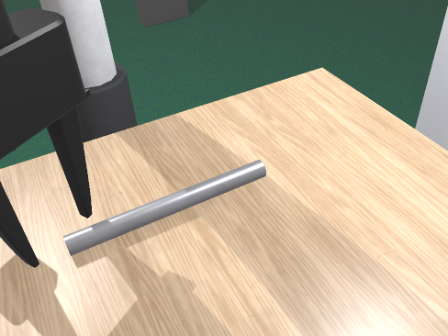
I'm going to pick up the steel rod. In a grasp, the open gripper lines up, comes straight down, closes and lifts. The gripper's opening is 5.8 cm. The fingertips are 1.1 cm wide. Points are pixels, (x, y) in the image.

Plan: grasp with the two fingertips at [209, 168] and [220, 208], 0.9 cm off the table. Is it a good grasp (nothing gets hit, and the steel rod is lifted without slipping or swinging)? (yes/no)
no
